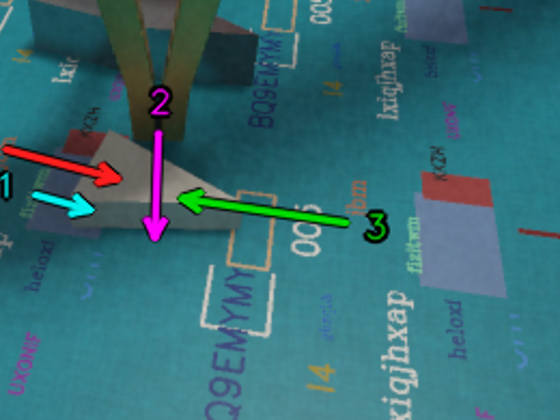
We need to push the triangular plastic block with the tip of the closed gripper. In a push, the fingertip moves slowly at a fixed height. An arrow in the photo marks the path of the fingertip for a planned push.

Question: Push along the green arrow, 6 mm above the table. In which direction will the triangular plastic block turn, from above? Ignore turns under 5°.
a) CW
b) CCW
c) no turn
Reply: a
